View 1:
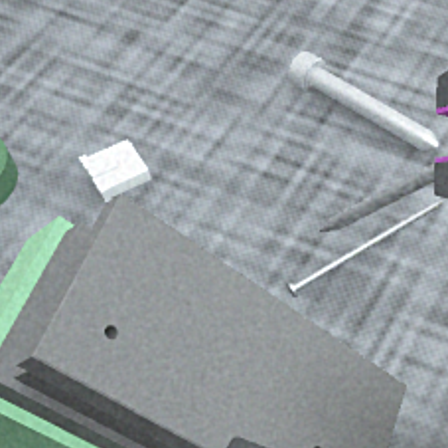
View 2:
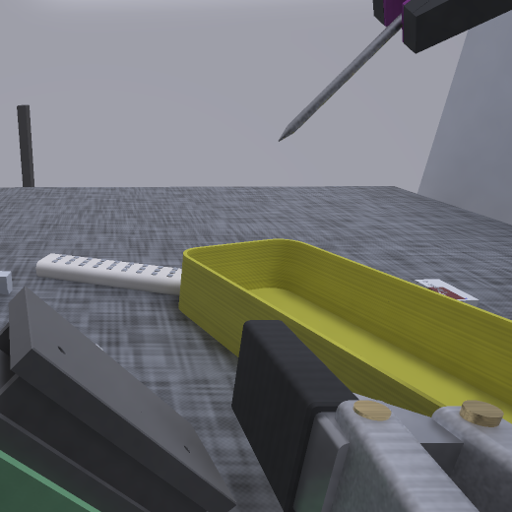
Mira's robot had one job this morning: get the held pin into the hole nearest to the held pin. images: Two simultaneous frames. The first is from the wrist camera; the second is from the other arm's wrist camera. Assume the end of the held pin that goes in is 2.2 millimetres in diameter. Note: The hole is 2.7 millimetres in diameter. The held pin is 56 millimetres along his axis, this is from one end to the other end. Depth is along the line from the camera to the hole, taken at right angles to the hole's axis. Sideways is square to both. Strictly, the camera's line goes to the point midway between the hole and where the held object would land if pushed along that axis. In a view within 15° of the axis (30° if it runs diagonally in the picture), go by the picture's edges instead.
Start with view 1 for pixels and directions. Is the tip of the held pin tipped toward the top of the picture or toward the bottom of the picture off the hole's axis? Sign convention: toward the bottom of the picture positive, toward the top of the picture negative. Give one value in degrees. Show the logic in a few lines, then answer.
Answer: Tip at (320, 230)
20 mm back along its center line: (407, 186)
If it were straight, that would be at (407, 186)
The difference has a component of 0.0 px toward the bottom of the picture
At about 7.3 px/mm, that's 0.0 / 7.3 = 0.0 mm
Its tail end leans asin(0.0 / 20) = 0° that way
=> 0

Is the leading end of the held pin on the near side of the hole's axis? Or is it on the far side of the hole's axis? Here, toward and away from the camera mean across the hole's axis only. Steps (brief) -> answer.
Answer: View 1: tip at (320, 230), hole at (111, 332)
View 2: tip at (278, 141), hole at (62, 350)
Let g be the gap along the axis, d the offset away from view 1's camera, and s the offset downward in view 1
s ≈ 0.9 mm
In view 1 it looks 33.1 mm out along the axis: 0.49 g + 0.87 d = 33.1
In view 2 it looks 66.2 mm out along the axis: 0.96 g + 0.27 d - 0.04 s = 66.2
Solving: g = 69.3 mm, d = -1.0 mm
=> near side

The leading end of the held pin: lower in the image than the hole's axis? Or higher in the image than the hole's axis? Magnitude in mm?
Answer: 0.9 mm lower
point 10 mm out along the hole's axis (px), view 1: (136, 319)
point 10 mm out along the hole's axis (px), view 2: (89, 323)
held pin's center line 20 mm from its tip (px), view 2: (354, 66)
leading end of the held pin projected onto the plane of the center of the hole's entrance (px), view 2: (62, 353)
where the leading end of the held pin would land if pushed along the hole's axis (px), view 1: (108, 339)

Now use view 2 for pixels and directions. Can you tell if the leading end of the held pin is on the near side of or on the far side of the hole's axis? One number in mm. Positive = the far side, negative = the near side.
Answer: -1.4
